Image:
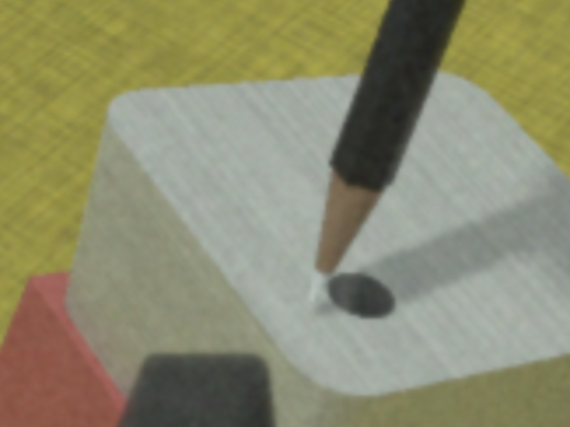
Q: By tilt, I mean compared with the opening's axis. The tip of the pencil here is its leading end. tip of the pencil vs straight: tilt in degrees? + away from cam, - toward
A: -5°
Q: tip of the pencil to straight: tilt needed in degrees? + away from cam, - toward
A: +5°
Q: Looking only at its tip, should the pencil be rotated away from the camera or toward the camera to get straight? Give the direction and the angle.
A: Away from the camera, 5°
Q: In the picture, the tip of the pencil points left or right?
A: left
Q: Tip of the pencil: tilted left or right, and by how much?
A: Left by 2°
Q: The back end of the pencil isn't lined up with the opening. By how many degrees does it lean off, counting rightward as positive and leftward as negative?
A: +2°
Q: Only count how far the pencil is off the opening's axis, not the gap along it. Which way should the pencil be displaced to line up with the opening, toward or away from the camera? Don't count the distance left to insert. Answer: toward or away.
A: away
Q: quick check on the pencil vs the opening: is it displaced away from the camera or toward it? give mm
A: toward the camera, 8.1 mm
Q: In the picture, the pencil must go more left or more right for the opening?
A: More right
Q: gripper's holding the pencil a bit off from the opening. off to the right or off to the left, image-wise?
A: to the left
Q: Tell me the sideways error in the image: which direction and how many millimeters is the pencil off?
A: Left, 5.6 mm
